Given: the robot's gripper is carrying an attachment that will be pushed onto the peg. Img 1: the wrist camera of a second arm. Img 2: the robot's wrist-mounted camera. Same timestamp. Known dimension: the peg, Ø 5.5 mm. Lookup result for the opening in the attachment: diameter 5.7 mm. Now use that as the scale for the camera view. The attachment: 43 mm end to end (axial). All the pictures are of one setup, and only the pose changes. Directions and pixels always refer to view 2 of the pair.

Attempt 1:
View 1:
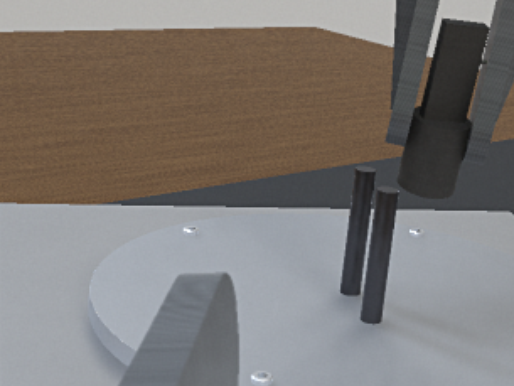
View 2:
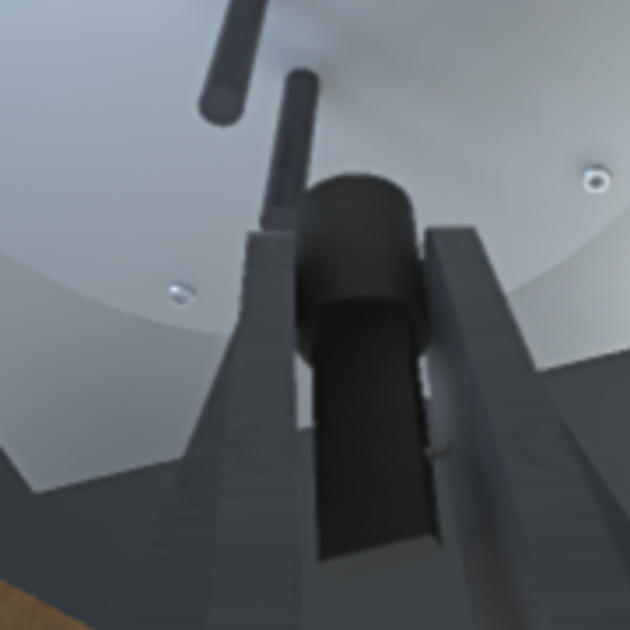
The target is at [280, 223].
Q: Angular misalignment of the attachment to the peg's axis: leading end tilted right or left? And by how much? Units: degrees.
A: 6° left
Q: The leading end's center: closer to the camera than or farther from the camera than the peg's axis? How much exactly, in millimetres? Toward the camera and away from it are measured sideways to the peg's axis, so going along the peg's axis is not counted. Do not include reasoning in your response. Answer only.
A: 3.6 mm closer
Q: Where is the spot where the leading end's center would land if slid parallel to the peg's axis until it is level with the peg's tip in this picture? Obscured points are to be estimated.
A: [353, 208]
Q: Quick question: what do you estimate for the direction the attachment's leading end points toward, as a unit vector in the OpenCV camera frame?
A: [-0.03, -0.60, 0.80]

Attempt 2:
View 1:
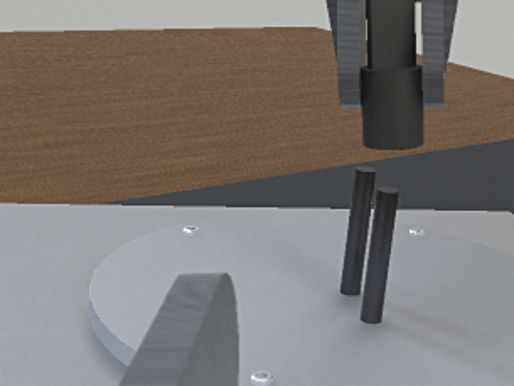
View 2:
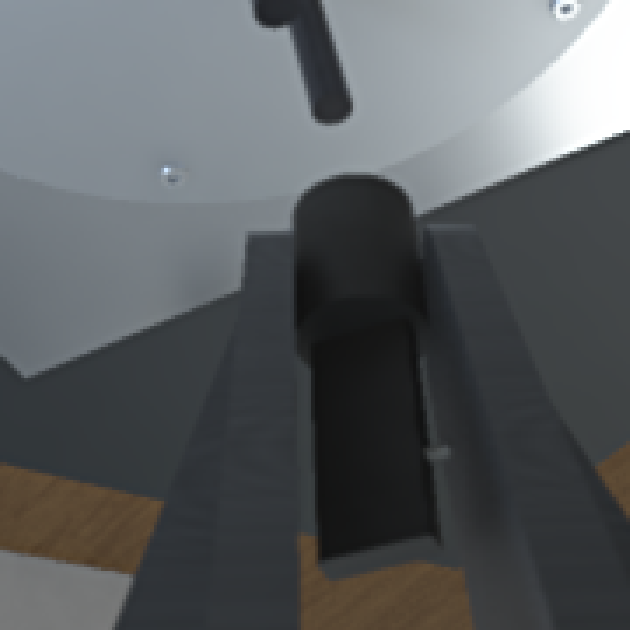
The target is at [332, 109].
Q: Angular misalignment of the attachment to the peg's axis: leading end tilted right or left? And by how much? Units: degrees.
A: 8° right
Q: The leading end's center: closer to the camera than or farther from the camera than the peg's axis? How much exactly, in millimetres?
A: 5.6 mm farther
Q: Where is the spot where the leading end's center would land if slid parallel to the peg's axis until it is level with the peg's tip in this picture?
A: [332, 142]
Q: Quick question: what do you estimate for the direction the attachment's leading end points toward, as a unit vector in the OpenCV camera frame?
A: [-0.03, -0.60, 0.80]

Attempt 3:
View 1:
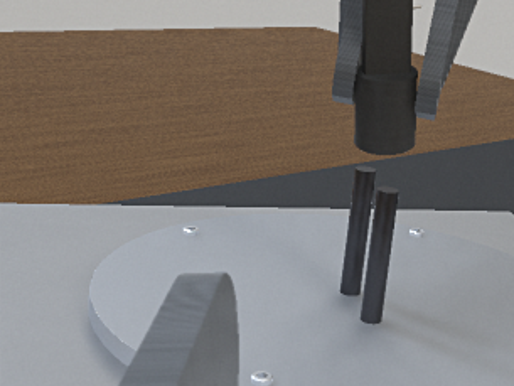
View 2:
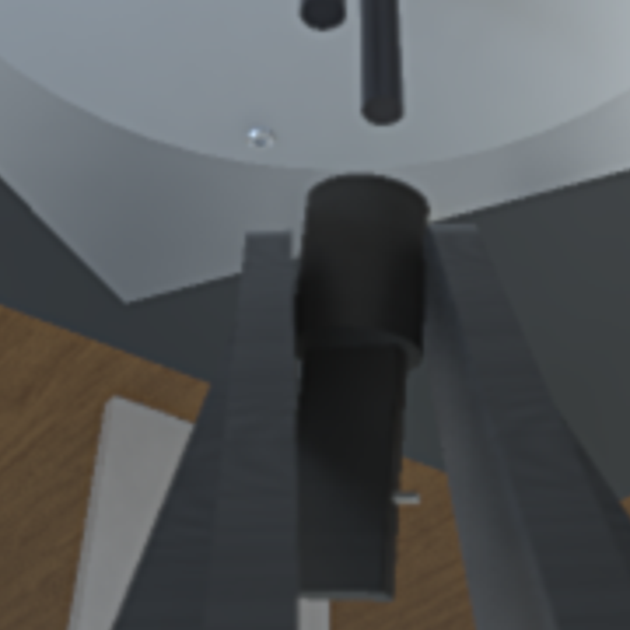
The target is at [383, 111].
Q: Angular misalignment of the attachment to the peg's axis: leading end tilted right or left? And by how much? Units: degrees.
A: 5° right
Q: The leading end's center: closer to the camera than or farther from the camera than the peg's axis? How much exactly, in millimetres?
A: 2.9 mm farther
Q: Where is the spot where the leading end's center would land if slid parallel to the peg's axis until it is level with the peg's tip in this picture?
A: [366, 127]
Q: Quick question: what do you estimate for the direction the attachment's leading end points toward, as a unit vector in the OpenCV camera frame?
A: [0.10, -0.80, 0.59]

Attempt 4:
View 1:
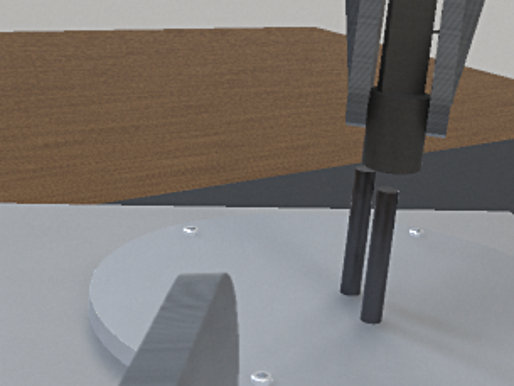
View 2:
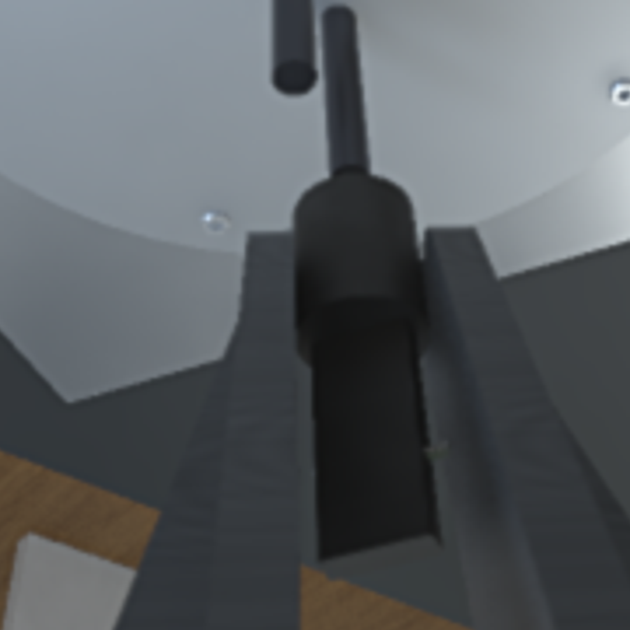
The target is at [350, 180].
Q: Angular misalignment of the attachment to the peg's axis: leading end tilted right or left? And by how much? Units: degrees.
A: 0°
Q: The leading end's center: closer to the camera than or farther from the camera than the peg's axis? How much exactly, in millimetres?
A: 0.0 mm
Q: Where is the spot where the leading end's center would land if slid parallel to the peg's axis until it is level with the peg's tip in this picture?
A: [350, 180]
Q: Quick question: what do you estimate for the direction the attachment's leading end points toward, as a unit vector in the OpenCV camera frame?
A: [-0.03, -0.60, 0.80]

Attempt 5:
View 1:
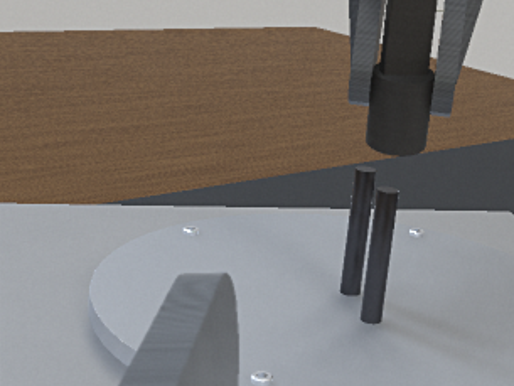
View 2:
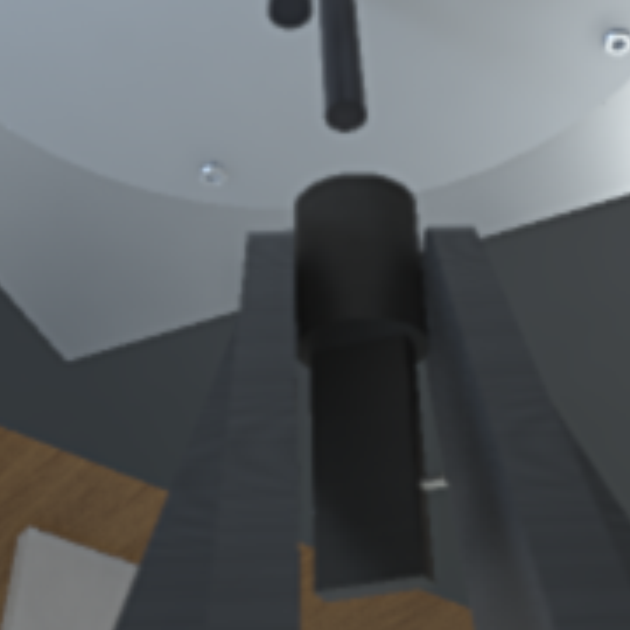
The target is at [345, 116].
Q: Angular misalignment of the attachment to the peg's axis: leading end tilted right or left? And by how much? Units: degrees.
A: 1° right
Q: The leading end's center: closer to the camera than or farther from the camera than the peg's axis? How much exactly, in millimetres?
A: 3.3 mm farther
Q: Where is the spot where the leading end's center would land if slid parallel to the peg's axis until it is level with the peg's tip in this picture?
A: [349, 135]
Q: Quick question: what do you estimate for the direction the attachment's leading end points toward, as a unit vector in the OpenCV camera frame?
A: [-0.02, -0.75, 0.66]
